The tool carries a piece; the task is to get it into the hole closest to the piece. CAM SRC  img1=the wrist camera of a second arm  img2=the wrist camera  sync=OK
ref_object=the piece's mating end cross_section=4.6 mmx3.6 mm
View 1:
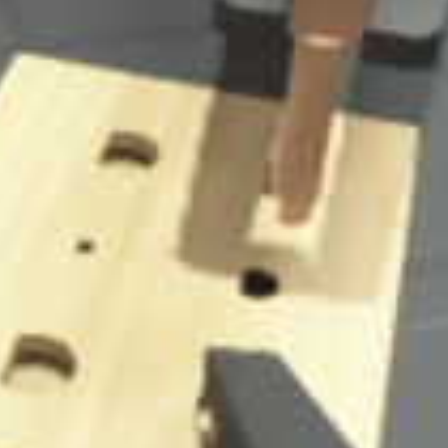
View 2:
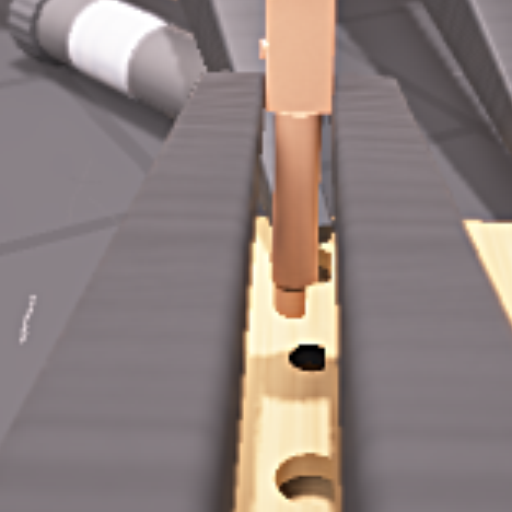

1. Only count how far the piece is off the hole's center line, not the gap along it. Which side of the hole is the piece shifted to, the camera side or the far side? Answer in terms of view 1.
The far side, 3 mm.

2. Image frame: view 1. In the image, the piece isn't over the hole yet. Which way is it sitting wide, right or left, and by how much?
Right, 2 mm

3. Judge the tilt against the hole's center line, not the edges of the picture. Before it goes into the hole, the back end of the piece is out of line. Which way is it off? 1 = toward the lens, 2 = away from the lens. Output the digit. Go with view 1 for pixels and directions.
1
